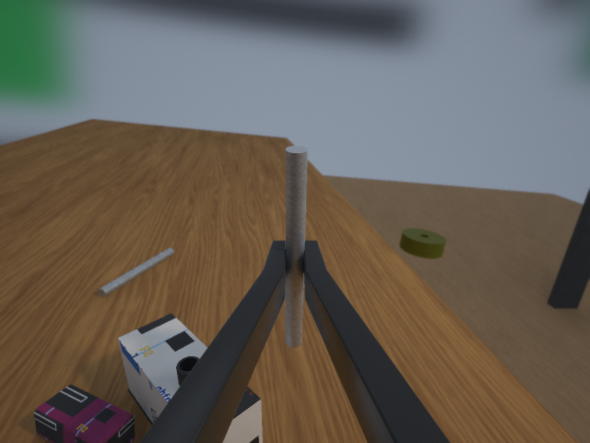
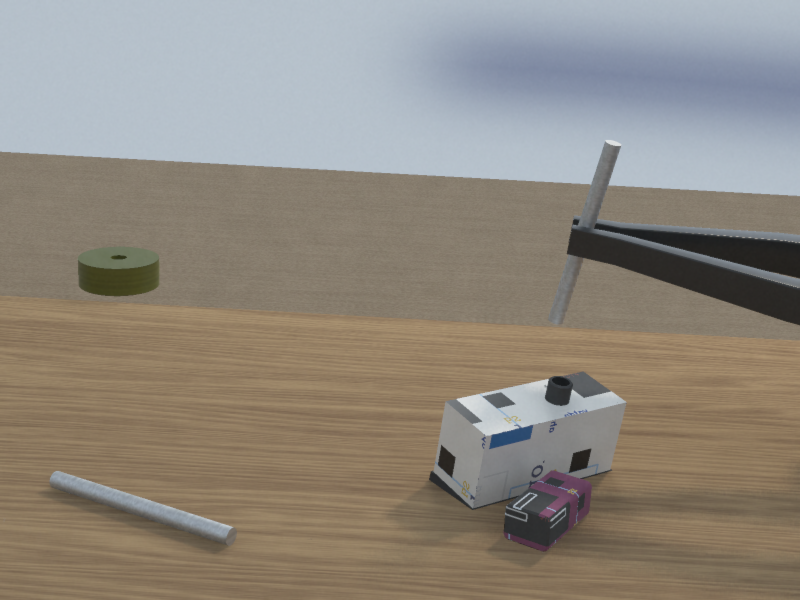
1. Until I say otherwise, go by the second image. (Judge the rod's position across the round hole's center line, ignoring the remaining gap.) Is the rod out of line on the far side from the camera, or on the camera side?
On the far side from the camera, 37.7 mm.
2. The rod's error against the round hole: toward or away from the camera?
Away
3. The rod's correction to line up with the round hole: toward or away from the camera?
Toward
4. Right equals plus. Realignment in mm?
6.6 mm
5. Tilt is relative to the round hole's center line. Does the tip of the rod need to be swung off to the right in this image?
Yes.
